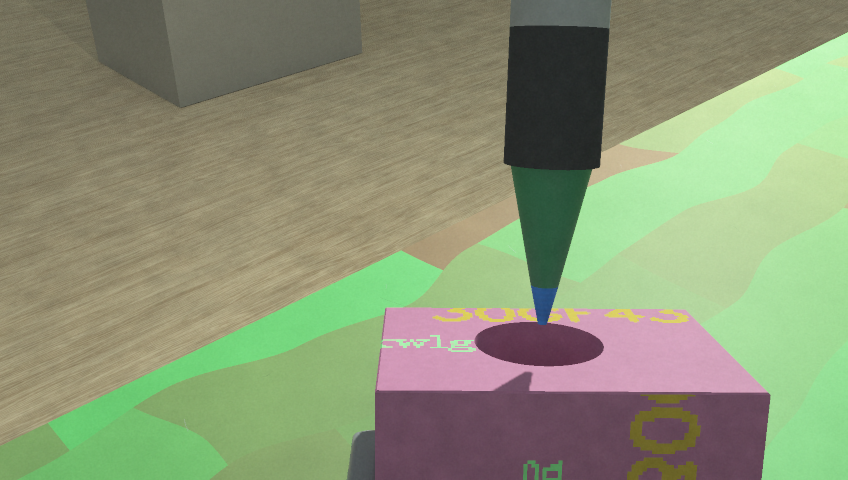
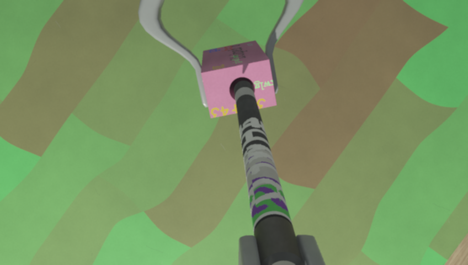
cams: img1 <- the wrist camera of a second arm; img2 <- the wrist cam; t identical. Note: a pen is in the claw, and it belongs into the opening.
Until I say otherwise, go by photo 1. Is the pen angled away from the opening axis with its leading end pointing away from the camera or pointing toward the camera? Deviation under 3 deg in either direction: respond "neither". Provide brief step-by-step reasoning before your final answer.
If it were straight, the pen would be seen about 72° from end-on
It's seen about 73° from end-on
Its back end leans 73 - 72 = 1° away from the camera, so its leading end points toward the camera
Answer: neither
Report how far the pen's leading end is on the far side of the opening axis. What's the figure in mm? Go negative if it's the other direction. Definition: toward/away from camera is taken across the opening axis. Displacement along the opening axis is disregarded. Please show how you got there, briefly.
Photo 1: leading end at (542, 323), opening at (538, 342)
Photo 2: leading end at (241, 81), opening at (242, 89)
Let g be the gap along the axis, d the offset away from photo 1's camera, and s the offset to the right in photo 1
s ≈ 0.3 mm
In photo 1 it looks 1.5 mm out along the axis: 0.94 g + 0.34 d = 1.5
In photo 2 it looks -3.2 mm out along the axis: 0.23 g + 0.94 d - 0.24 s = -3.2
Solving: g = 3.1 mm, d = -4.1 mm
Answer: -4.1
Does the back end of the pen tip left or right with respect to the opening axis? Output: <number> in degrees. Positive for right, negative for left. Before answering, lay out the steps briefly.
Leading end at (542, 323)
20 mm back along its center line: (556, 74)
If it were straight, that would be at (552, 74)
The difference has a component of 3.7 px right
At about 13.2 px/mm, that's 3.7 / 13.2 = 0.3 mm
Its back end leans asin(0.3 / 20) = 1° that way, so its leading end points left
Answer: 1
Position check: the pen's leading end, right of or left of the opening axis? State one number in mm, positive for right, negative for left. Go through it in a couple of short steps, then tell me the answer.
Leading end at (542, 323), opening at (538, 342)
Gap along the axis ≈ 3.1 mm
Pushed straight in, it lands at (540, 359)
Its miss has a component of 3.0 px right
Scale that way ≈ 11.91 px/mm
Offset = 3.0 / 11.91 = 0.3 mm
Answer: 0.3
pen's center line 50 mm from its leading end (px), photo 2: (249, 118)
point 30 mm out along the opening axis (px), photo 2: (247, 107)
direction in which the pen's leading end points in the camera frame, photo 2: [-0.03, -0.34, 0.94]
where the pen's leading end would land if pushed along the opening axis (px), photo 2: (241, 80)
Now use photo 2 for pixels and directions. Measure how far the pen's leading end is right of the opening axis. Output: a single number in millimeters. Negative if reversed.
-0.4
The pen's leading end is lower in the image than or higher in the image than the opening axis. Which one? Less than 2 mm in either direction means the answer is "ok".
higher
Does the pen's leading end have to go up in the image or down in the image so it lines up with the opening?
down
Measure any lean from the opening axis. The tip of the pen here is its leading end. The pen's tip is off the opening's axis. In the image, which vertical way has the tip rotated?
Up
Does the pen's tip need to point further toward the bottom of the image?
Yes
